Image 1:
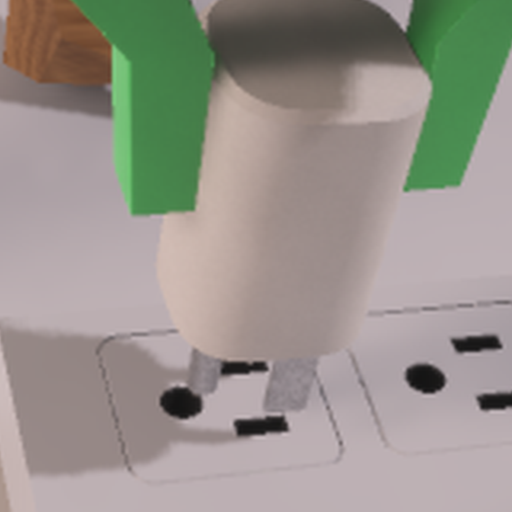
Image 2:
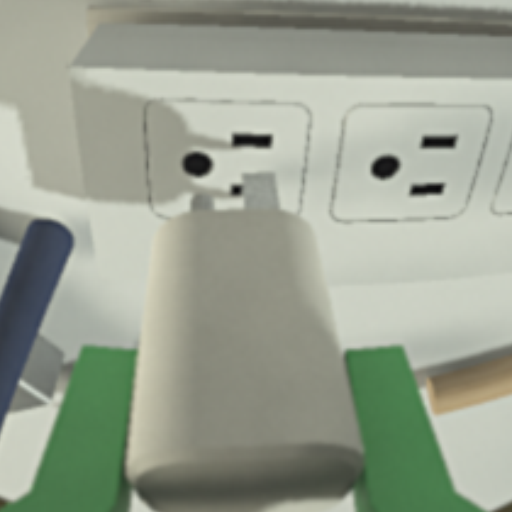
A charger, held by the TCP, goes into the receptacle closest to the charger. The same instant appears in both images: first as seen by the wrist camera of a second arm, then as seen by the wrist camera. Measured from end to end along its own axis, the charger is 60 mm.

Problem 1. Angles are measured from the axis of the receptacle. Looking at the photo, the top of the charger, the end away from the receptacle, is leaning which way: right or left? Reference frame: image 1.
right
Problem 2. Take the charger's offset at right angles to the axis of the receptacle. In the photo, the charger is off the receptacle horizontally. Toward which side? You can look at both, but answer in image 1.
The right side
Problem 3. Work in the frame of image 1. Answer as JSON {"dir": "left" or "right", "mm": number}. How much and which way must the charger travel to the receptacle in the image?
{"dir": "left", "mm": 2.5}
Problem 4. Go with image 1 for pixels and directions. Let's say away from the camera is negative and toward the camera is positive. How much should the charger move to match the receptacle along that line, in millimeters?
-2.7 mm
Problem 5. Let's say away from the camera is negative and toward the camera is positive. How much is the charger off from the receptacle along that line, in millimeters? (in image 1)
+2.7 mm
